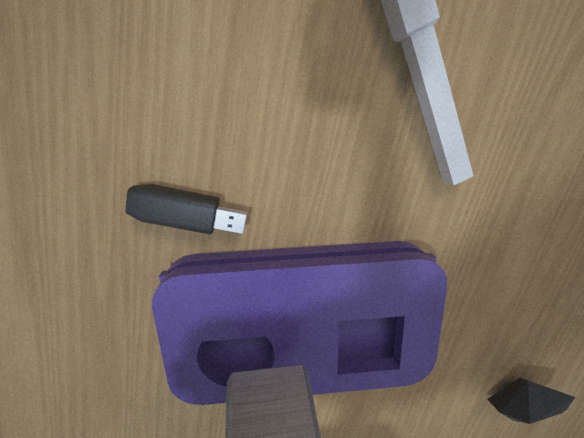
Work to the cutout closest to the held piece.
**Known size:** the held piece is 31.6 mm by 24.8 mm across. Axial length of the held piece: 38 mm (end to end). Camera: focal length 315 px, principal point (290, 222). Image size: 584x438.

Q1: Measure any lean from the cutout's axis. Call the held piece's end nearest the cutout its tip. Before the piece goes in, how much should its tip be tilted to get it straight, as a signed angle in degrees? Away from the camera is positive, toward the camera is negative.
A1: +14.5°

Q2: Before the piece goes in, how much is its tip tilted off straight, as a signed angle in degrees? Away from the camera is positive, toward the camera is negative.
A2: -14.5°

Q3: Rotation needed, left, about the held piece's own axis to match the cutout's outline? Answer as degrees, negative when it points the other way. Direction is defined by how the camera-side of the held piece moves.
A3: 2.0

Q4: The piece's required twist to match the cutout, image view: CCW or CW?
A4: CCW

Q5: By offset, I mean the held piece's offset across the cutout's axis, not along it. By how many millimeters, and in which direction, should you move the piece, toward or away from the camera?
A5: 1.8 mm away from the camera

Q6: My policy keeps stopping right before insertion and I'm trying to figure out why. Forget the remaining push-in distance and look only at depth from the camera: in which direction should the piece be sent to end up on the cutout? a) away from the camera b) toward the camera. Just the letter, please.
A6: a
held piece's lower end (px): (268, 380)
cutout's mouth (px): (236, 357)
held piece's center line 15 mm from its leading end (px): (271, 421)
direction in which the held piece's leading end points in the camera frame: [-0.14, -0.55, 0.82]
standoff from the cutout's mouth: 13.9 mm
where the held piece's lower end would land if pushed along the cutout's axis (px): (267, 354)
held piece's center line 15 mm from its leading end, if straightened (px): (268, 415)
